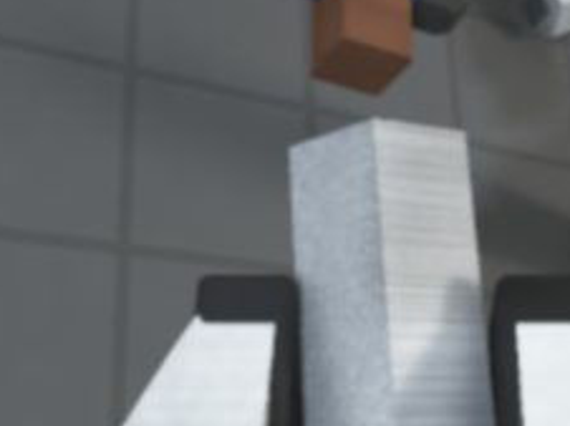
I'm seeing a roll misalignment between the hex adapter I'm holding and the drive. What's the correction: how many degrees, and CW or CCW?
3° CW
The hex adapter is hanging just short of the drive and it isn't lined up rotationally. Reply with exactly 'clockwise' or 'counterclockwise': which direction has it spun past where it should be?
counterclockwise
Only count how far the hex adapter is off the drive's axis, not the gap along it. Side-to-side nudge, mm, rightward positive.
-2.0 mm
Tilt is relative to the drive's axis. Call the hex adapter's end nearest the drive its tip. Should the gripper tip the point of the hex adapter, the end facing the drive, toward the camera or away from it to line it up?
Away from it
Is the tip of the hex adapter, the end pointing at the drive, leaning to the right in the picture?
No
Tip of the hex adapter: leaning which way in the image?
Left
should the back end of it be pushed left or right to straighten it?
left
